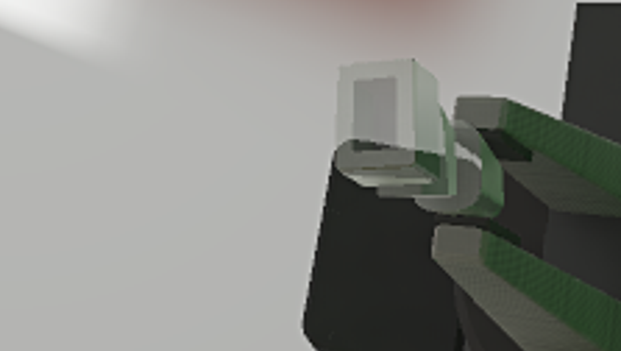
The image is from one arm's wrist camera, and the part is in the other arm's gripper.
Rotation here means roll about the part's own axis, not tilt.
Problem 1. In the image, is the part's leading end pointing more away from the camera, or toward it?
toward
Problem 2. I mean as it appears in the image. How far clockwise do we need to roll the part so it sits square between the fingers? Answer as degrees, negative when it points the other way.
9
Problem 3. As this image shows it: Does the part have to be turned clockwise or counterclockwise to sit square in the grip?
clockwise
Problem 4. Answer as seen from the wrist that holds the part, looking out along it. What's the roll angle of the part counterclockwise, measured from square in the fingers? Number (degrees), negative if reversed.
-9
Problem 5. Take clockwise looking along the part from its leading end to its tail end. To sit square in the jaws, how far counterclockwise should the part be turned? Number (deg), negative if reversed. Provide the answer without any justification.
-9
